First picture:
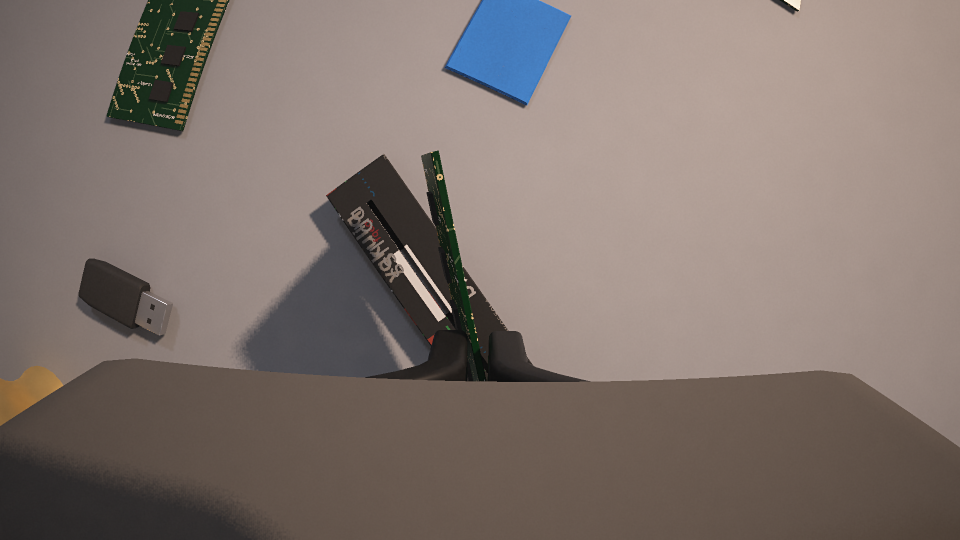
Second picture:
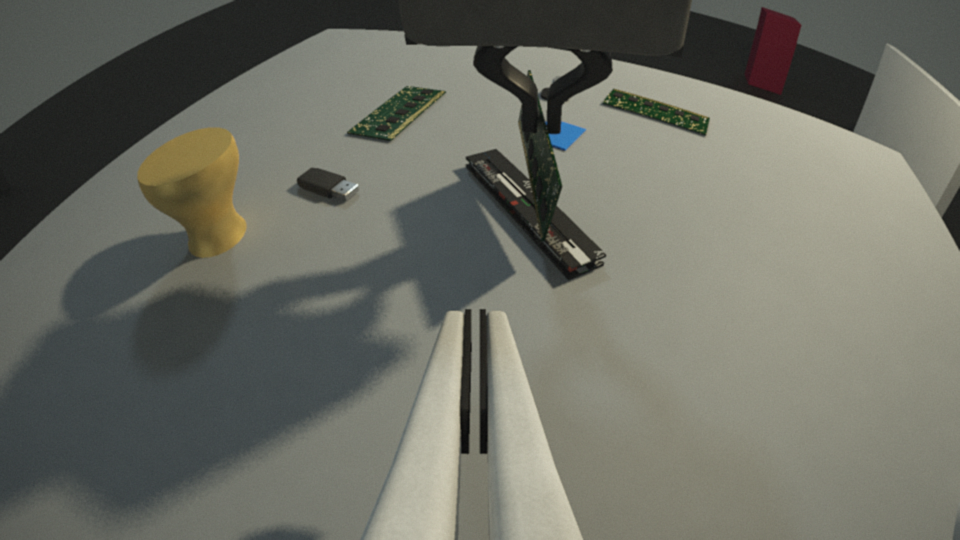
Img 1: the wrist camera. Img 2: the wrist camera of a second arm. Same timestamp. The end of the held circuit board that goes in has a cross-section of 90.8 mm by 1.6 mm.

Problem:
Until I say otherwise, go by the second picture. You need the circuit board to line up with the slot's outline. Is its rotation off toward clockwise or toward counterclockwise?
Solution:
It's off toward clockwise.

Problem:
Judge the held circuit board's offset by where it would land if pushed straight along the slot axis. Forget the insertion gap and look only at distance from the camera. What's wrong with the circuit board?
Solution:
Too far from the camera.

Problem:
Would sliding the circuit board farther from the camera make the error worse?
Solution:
Yes

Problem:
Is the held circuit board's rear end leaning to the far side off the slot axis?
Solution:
no

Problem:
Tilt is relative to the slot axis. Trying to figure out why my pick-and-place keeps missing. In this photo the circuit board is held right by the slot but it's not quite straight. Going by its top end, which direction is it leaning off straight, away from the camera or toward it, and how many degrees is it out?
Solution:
Toward the camera, 10°

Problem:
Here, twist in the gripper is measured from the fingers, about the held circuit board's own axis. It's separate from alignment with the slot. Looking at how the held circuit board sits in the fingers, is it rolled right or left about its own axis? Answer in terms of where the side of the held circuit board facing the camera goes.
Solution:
right

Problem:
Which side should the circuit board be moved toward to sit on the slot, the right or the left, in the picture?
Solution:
left

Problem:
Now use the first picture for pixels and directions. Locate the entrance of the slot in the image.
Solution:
[454, 323]

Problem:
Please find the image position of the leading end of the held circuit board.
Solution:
[458, 317]

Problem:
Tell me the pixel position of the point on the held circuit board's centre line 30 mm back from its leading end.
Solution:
[474, 356]

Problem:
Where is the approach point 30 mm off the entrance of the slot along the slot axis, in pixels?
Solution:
[454, 339]

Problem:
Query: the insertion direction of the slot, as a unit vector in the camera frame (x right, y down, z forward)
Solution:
[-0.05, -0.03, 1.00]

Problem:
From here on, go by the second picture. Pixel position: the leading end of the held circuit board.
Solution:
[529, 174]

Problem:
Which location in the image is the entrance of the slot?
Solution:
[525, 198]

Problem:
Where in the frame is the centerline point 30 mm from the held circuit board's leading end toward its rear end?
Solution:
[540, 132]

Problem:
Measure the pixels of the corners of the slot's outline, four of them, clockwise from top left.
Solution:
[486, 161], [489, 160], [573, 245], [570, 246]

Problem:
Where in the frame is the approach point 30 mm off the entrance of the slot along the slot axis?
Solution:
[529, 151]

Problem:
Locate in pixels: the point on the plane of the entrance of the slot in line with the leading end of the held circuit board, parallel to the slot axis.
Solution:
[528, 194]

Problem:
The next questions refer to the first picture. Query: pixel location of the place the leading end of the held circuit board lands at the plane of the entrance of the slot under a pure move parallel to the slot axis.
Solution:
[457, 312]

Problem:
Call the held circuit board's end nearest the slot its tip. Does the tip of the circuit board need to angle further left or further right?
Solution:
Further right

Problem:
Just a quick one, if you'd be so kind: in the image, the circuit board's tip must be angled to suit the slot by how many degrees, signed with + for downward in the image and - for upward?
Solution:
+10°
